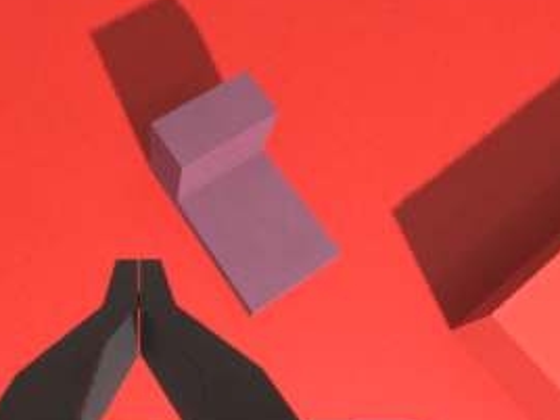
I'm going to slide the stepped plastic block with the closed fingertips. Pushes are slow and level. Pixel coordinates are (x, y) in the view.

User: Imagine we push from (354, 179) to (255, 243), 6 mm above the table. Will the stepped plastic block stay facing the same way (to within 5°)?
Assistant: No
